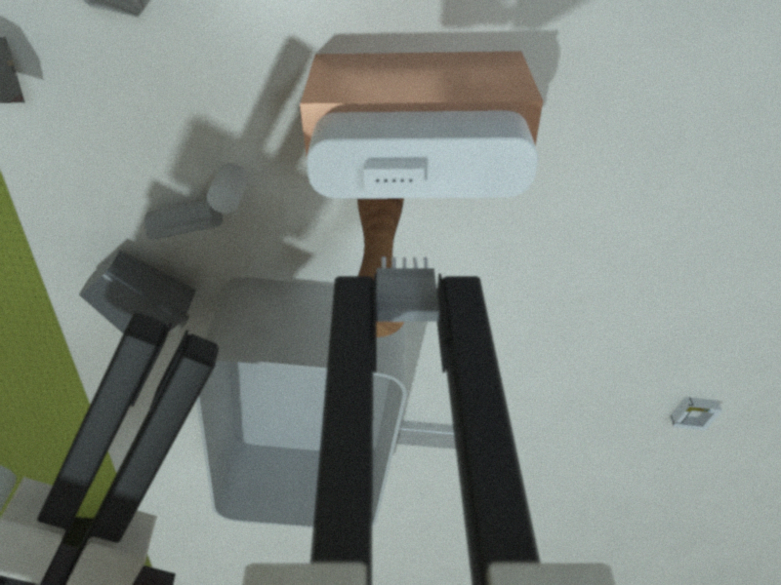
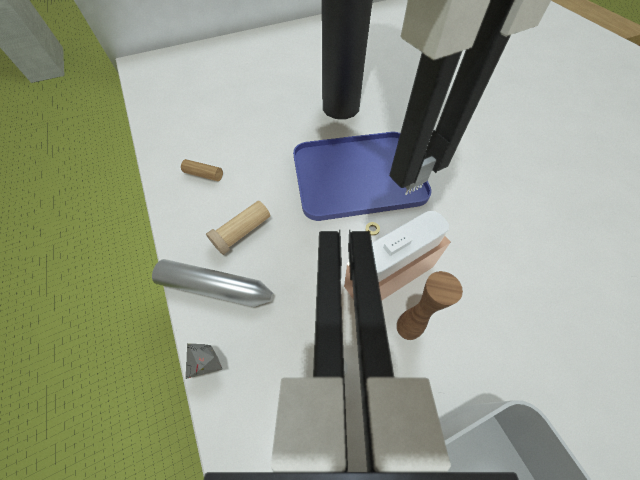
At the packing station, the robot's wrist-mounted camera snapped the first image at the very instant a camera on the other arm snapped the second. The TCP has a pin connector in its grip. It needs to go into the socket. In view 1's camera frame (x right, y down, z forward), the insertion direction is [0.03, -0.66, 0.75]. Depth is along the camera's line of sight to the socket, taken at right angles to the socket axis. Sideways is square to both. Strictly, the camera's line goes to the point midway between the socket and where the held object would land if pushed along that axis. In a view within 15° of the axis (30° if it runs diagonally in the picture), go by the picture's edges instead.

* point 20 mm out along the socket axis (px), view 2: (403, 229)
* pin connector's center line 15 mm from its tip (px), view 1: (406, 287)
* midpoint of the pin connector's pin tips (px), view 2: (413, 190)
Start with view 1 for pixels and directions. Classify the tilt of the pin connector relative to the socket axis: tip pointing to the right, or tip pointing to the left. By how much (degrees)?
2 deg left
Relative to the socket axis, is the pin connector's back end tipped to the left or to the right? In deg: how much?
2 deg right
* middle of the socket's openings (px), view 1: (394, 180)
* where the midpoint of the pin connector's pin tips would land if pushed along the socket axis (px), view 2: (396, 233)
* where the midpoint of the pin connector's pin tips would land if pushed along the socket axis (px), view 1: (403, 165)
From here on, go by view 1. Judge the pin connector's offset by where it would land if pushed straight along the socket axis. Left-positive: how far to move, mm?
3.9 mm
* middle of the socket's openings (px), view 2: (398, 241)
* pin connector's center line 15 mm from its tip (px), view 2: (418, 176)
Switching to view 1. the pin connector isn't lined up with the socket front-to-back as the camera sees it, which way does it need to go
back, away from the camera
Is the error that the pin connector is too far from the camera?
No
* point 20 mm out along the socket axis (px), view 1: (393, 207)
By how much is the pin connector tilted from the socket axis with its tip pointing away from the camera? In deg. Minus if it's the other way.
1
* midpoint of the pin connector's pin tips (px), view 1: (404, 258)
